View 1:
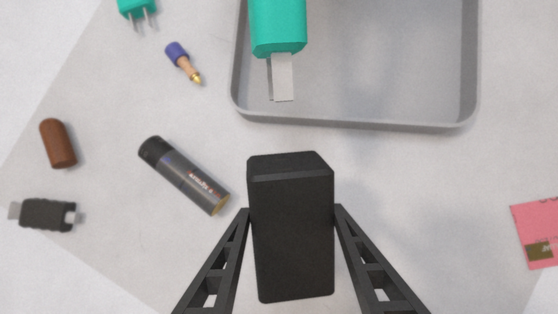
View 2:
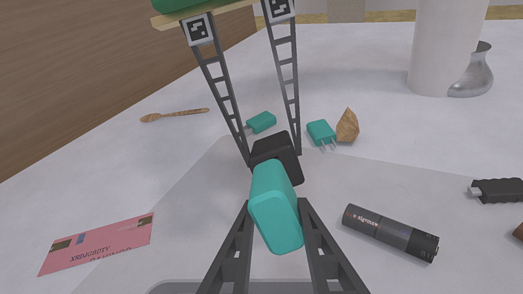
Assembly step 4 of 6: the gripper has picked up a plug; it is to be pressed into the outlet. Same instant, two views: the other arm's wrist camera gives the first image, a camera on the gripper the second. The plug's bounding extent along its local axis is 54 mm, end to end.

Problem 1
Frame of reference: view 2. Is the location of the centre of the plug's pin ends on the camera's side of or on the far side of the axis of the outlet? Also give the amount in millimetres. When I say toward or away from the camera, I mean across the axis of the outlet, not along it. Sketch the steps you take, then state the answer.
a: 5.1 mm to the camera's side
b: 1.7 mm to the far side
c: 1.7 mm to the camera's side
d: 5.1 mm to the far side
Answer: View 2: tip at (274,172), outlet at (277,167)
View 1: tip at (280,100), outlet at (283,164)
Let g be the gap along the axis, d the offset away from view 2's camera, and s the offset to the right in view 2
s ≈ -1.6 mm
In view 2 it looks 3.0 mm out along the axis: 0.32 g + 0.95 d + 0.01 s = 3.0
In view 1 it looks 21.8 mm out along the axis: 0.95 g + 0.3 d + 0.07 s = 21.8
Solving: g = 24.7 mm, d = -5.1 mm
Final answer: a
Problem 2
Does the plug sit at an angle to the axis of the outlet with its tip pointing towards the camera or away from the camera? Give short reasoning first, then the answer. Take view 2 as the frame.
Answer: If it were straight, the plug would be seen about 20° from end-on
It's seen about 22° from end-on
Its rear end leans 22 - 20 = 2° away from the camera, so its tip points towards the camera
Final answer: towards
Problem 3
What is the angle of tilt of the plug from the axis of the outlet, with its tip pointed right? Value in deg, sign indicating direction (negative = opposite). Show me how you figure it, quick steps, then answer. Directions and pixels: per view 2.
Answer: Tip at (274,172)
50 mm back along its center line: (277,220)
If it were straight, that would be at (275,216)
The difference has a component of 1.6 px right
At about 2.58 px/mm, that's 1.6 / 2.58 = 0.6 mm
Its rear end leans asin(0.6 / 50) = 1° that way, so its tip points left
Final answer: -1
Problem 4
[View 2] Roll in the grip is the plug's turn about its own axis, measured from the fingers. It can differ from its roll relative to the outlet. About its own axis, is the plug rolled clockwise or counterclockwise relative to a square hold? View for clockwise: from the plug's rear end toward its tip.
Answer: counterclockwise
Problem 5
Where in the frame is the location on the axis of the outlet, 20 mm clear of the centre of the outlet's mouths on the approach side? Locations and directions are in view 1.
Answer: (280,112)
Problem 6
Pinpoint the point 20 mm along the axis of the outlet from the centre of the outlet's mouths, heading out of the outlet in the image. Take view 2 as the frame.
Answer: (277,178)
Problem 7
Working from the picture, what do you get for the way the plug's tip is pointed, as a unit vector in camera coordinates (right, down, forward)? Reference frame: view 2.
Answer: [0.03, -0.28, 0.96]
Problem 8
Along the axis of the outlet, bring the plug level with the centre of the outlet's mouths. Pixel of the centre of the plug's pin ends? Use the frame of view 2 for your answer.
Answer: (274,159)
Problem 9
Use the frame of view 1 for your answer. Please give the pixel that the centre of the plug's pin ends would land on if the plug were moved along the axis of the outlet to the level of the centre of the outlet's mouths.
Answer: (284,168)
